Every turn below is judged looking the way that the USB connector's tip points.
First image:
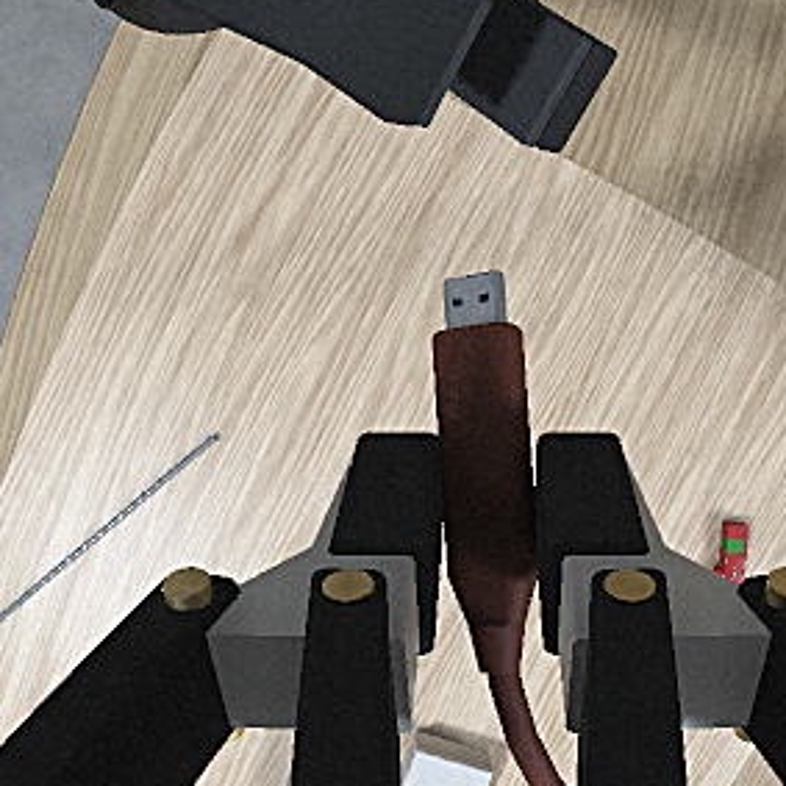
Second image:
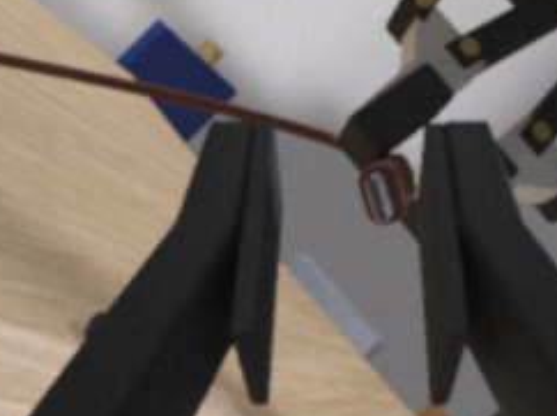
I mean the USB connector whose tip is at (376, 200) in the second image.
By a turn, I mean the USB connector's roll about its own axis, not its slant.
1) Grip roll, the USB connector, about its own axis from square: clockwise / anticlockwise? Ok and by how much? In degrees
24 degrees anticlockwise
